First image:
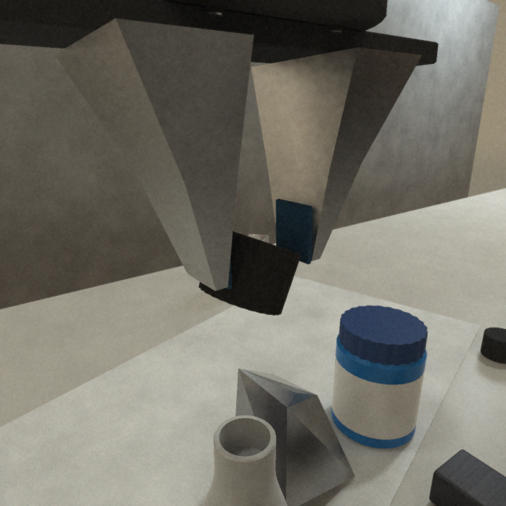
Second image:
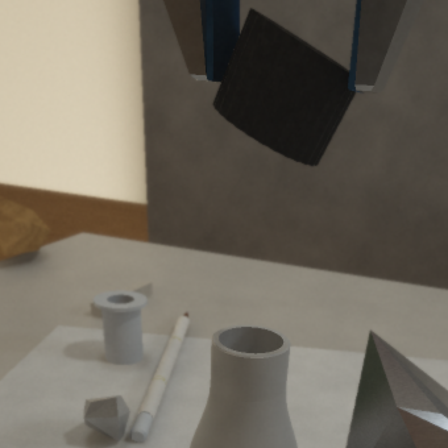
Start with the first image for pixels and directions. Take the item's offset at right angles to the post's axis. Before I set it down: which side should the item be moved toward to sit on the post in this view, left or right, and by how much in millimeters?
Right, 1.3 millimeters

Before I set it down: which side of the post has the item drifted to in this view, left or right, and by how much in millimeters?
Left, 1.3 millimeters

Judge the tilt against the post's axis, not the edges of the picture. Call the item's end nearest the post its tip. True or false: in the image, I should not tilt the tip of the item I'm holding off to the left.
True

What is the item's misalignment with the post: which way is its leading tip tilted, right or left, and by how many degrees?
Left, 19 degrees

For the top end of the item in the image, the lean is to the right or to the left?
right

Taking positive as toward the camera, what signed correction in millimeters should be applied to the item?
+1.8 mm

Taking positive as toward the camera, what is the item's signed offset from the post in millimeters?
-1.8 mm

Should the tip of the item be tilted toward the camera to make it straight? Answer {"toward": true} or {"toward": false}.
{"toward": false}
